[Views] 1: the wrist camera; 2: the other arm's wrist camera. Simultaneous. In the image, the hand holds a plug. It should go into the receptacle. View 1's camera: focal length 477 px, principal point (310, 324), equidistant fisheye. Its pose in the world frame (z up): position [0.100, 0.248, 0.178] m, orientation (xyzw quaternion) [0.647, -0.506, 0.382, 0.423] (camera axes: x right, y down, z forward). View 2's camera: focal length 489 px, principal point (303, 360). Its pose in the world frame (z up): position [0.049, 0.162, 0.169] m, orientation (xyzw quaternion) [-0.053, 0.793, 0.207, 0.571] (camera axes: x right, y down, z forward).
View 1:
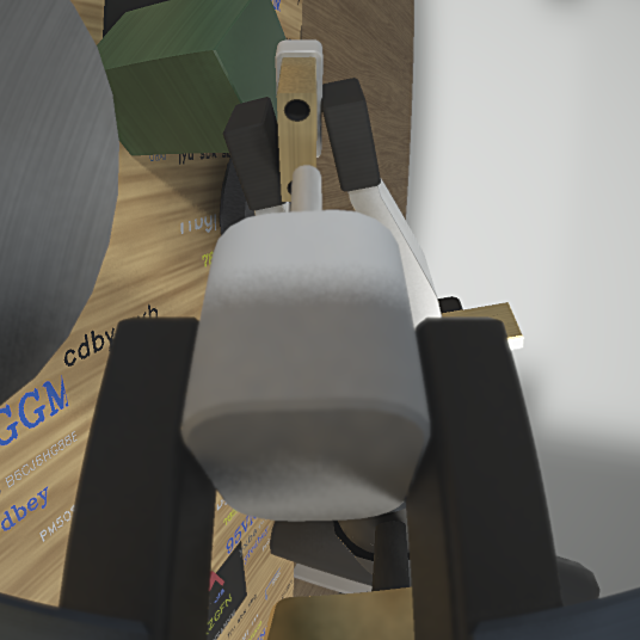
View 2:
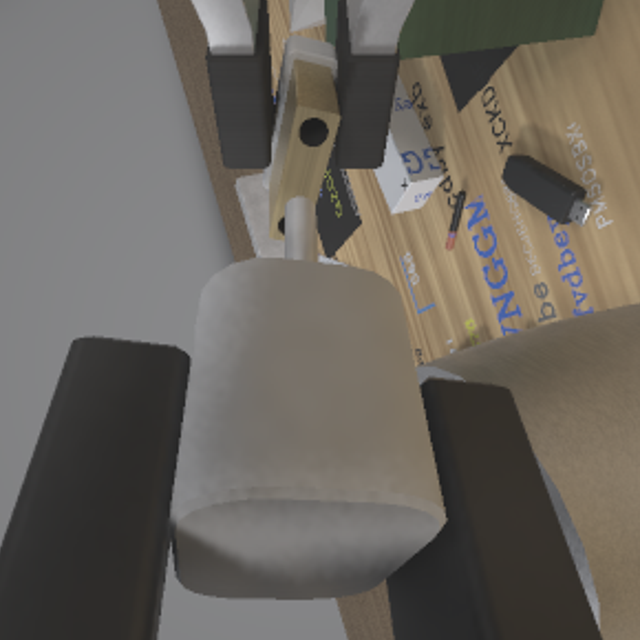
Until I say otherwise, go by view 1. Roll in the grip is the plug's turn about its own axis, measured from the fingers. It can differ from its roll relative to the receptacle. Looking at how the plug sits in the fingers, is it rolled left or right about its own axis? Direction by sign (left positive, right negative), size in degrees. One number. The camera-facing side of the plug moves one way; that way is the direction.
4

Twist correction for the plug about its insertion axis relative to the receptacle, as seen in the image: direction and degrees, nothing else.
clockwise 4°

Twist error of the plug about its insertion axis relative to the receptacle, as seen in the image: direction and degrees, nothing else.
counterclockwise 4°

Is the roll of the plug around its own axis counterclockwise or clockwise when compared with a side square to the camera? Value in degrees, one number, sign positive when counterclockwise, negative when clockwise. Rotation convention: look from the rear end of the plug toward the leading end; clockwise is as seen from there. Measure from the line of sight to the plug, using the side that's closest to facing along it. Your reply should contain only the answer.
3

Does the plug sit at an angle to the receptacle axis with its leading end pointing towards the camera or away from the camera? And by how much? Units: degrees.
Away, 2 degrees
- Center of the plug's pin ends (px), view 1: (310, 222)
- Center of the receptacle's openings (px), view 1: (297, 151)
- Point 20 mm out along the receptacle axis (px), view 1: (295, 212)
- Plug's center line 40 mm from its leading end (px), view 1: (310, 445)
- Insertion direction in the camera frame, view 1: [0.00, -0.80, 0.60]
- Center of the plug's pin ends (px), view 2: (289, 260)
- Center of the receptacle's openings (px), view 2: (301, 183)
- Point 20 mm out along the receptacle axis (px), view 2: (305, 252)
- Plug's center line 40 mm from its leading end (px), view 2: (293, 519)
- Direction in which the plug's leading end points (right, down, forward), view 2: [-0.03, -0.80, 0.60]
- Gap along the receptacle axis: 23 mm
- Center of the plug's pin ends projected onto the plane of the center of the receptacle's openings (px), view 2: (287, 180)
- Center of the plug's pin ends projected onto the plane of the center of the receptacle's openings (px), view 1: (310, 151)

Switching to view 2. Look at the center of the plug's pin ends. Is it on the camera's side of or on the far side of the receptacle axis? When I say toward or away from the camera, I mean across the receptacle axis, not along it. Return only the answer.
Camera's side
